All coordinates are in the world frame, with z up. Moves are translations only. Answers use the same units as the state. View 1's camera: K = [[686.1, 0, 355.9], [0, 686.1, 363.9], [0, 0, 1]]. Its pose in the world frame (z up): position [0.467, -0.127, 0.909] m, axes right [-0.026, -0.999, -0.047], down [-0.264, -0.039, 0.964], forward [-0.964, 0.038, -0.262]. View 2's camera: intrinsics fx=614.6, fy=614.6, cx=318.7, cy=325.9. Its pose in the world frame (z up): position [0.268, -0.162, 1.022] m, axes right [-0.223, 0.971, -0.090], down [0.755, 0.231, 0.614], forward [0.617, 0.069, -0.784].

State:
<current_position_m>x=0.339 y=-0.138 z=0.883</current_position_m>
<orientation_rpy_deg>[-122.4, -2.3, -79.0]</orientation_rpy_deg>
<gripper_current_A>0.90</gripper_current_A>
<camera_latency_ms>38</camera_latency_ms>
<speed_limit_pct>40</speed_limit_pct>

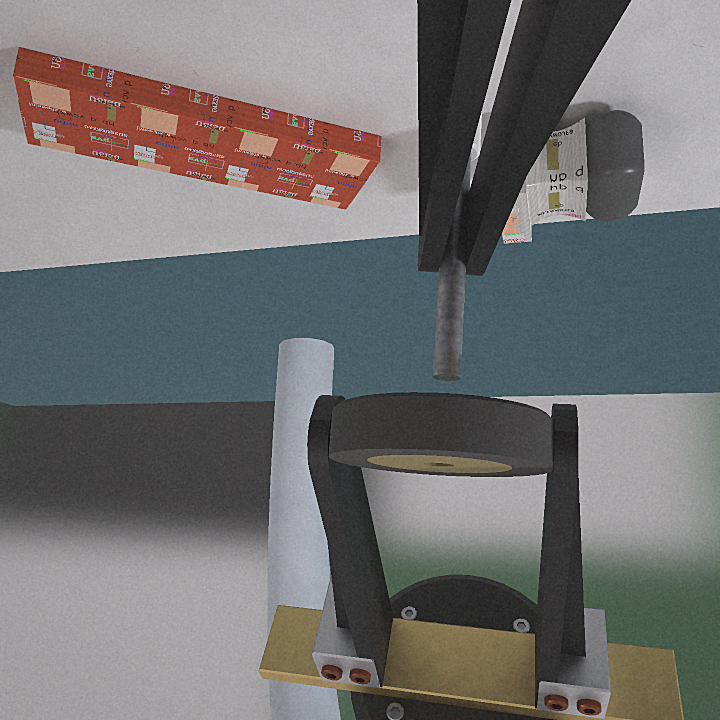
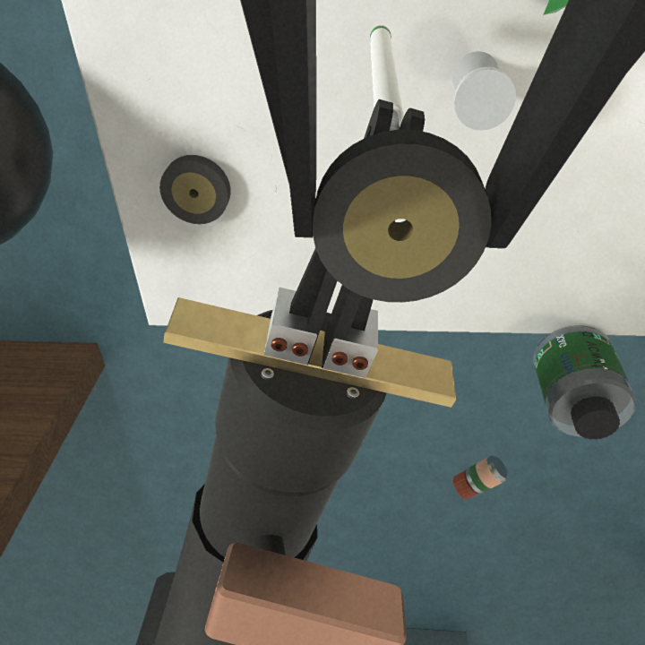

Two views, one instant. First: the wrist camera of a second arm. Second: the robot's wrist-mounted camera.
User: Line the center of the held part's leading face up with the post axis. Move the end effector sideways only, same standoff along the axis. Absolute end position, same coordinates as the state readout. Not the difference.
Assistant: x=0.336 y=-0.139 z=0.883
